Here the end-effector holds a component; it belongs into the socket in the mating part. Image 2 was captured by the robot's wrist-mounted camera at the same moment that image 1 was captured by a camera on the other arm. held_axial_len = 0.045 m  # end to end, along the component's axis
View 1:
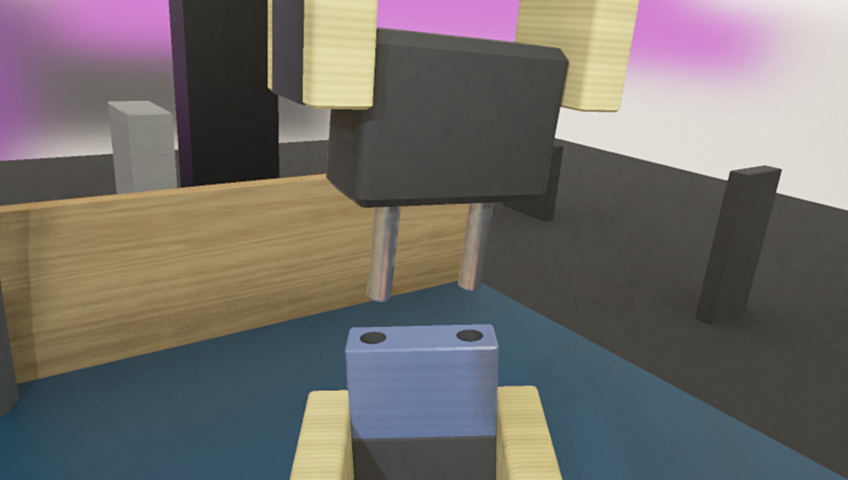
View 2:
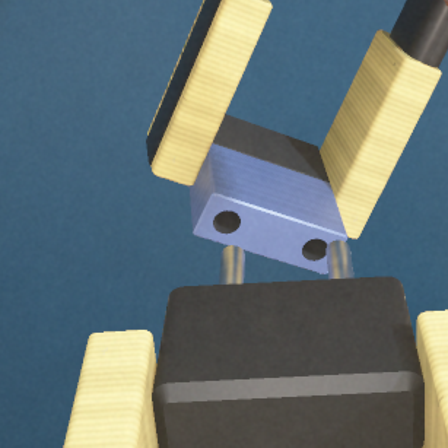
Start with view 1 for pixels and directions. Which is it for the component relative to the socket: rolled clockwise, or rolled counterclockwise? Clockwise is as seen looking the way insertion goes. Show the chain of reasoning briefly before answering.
Across its tip, its midline runs from (367, 299) to (477, 286)
Matched to the socket, that would run from (362, 286) to (487, 298)
So it's rolled about 28° counterclockwise
=> counterclockwise
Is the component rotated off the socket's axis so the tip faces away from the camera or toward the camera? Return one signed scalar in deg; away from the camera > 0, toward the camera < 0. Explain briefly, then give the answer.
Tip at (425, 292)
30 mm back along its center line: (446, 129)
If it were straight, that would be at (421, 128)
The difference has a component of 0.2 px toward the camera
At about 0.94 px/mm, that's 0.2 / 0.94 = 0.2 mm
Its rear end leans asin(0.2 / 30) = 0° that way
=> 0
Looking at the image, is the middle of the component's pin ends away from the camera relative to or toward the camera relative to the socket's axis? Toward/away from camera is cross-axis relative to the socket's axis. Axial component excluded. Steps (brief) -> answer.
View 1: tip at (425, 292), socket at (421, 336)
View 2: tip at (285, 251), socket at (271, 236)
Let g be the gap along the axis, d the offset away from view 1's camera, and s the offset to the right in view 1
s ≈ 1.0 mm
In view 1 it looks 8.0 mm out along the axis: 0.89 g + 0.46 d = 8.0
In view 2 it looks 1.9 mm across the axis (right is positive): -0.57 d - 0.82 s = 1.9
Solving: g = 11.5 mm, d = -4.8 mm
=> toward
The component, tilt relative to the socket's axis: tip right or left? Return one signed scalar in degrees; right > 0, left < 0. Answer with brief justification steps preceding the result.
Tip at (425, 292)
30 mm back along its center line: (446, 129)
If it were straight, that would be at (421, 128)
The difference has a component of 24.3 px right
At about 5.94 px/mm, that's 24.3 / 5.94 = 4.1 mm
Its rear end leans asin(4.1 / 30) = 8° that way, so its tip points left
=> -8
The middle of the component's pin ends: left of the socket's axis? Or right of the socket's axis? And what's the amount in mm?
1.0 mm right
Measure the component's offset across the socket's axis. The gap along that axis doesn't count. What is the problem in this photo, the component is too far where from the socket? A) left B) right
B
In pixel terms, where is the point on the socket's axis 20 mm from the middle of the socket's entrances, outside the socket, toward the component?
(419, 240)
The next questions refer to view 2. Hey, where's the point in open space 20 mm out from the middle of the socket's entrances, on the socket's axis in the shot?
(285, 302)
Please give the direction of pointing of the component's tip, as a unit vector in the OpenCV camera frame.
[-0.01, -0.41, 0.91]
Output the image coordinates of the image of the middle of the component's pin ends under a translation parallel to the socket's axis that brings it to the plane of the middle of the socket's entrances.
(277, 216)
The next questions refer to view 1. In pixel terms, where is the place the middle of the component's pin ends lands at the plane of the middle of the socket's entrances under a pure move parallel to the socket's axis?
(426, 347)
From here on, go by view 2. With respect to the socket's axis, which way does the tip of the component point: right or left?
right
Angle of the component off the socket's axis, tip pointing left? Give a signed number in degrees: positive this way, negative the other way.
-6
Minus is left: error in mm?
1.9 mm
